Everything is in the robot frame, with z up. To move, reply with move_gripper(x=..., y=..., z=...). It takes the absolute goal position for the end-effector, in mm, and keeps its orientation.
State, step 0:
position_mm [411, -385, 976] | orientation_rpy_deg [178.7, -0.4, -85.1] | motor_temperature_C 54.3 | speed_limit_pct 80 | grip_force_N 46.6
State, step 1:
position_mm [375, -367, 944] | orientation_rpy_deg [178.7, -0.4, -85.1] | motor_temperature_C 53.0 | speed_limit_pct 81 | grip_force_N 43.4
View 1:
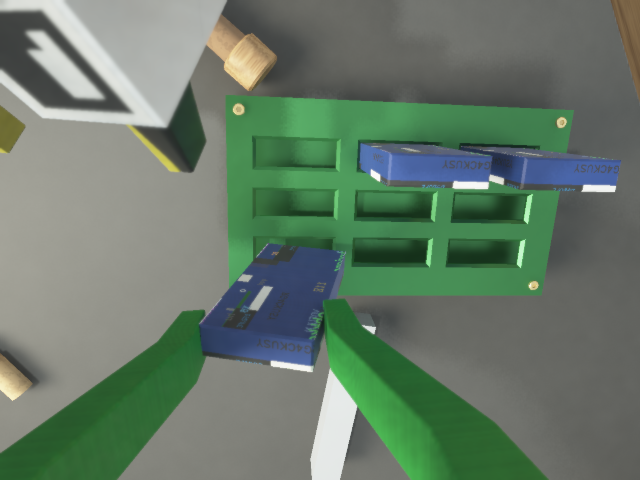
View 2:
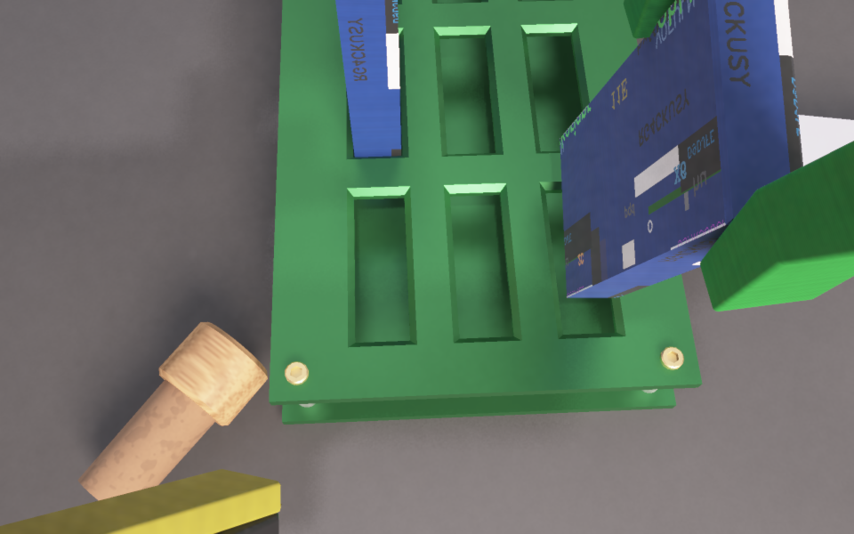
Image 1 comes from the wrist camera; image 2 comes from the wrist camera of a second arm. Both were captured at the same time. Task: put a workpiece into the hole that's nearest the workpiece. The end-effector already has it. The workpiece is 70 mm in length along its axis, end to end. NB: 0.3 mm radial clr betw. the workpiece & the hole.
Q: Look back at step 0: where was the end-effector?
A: [411, -385, 976]
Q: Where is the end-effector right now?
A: [375, -367, 944]
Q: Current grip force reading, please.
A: 43.4 N
